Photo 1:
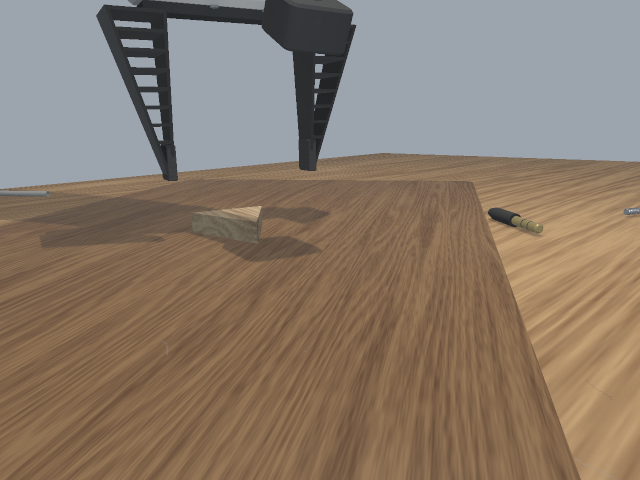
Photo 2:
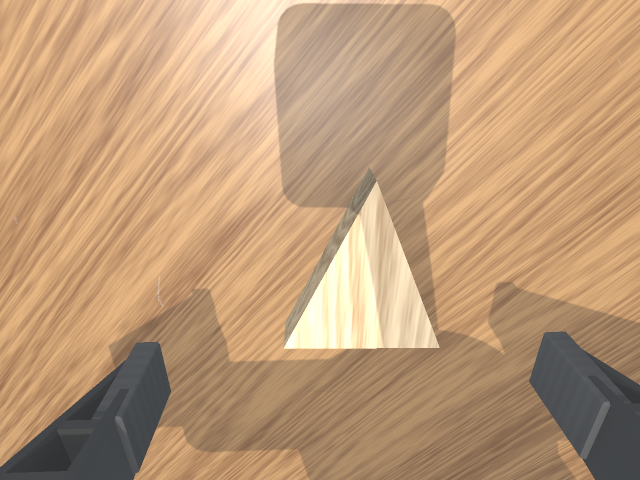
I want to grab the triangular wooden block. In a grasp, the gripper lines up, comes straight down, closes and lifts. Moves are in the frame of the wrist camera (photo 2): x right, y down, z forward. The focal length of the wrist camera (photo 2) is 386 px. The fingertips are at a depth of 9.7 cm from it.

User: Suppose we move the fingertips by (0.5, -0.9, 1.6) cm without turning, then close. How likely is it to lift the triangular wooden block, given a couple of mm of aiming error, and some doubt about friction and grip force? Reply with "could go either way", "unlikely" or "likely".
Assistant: unlikely
